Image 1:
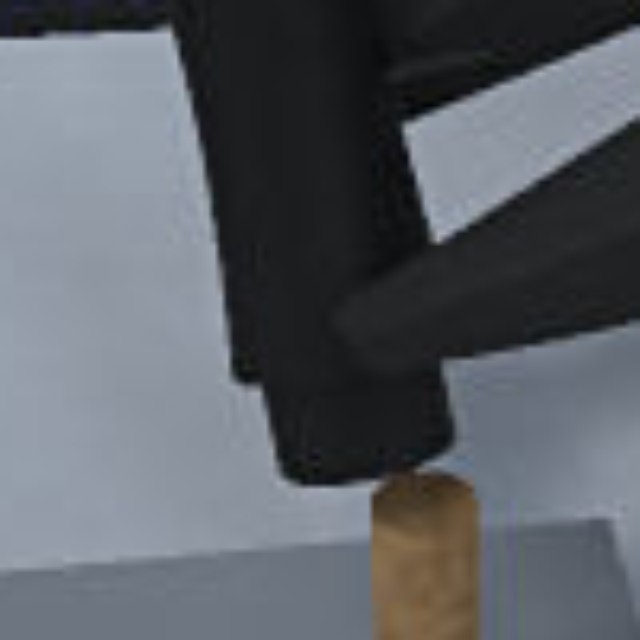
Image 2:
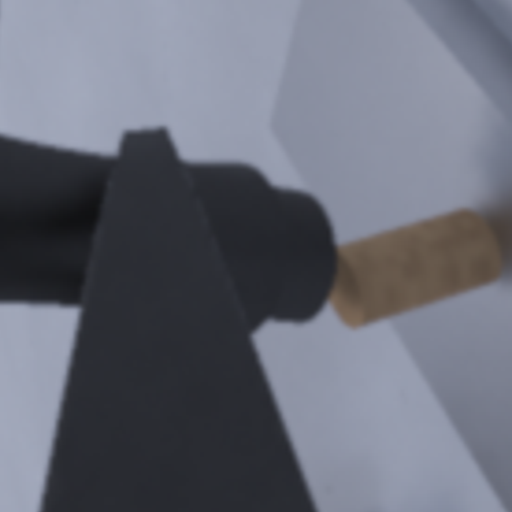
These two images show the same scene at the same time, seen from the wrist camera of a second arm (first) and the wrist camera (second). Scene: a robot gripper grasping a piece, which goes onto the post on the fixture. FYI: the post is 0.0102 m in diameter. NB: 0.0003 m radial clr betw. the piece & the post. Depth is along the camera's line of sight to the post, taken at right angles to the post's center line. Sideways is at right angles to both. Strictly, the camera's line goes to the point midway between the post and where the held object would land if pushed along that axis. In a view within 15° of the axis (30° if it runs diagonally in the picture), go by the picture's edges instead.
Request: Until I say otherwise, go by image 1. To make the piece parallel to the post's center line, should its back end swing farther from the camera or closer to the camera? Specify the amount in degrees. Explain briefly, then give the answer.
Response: If it were straight, the piece would be seen about 53° from end-on
It's seen about 74° from end-on
Its back end leans 74 - 53 = 21° farther from the camera, so its leading end points closer to the camera
=> Closer, 21°

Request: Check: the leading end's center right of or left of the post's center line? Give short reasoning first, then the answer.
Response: Leading end at (368, 456), post at (424, 503)
Gap along the axis ≈ 4.3 mm
Pushed straight on, it lands at (369, 493)
Its miss has a component of 54.3 px left
Scale that way ≈ 10.78 px/mm
Offset = 54.3 / 10.78 = 5.0 mm
=> Left

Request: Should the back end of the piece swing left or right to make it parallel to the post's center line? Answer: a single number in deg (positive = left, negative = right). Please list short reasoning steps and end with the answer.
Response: Leading end at (368, 456)
30 mm back along its center line: (301, 138)
If it were straight, that would be at (359, 173)
The difference has a component of 59.7 px left
At about 11.56 px/mm, that's 59.7 / 11.56 = 5.2 mm
Its back end leans asin(5.2 / 30) = 10° that way, so its leading end points right
=> -10

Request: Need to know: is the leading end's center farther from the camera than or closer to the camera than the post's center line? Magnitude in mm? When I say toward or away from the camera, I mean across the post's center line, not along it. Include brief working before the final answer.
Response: Image 1: leading end at (368, 456), post at (424, 503)
Image 2: leading end at (298, 255), post at (341, 288)
Let g be the gap along the axis, d the offset away from image 1's camera, and s the offset to the right in image 1
s ≈ -5.0 mm
In image 1 it looks 4.3 mm out along the axis: 0.78 g + 0.62 d + 0.01 s = 4.3
In image 2 it looks 3.9 mm out along the axis: 0.9 g - 0.41 d - 0.15 s = 3.9
Solving: g = 4.3 mm, d = 1.7 mm
=> Farther, 1.7 mm
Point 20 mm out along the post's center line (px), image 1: (421, 323)
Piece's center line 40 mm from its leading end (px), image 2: (33, 221)
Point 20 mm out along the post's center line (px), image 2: (206, 331)
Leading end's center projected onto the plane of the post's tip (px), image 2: (325, 247)

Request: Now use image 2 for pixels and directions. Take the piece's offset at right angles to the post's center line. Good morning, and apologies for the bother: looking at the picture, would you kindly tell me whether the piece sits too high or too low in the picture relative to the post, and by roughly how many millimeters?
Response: Too high, by 5.3 mm
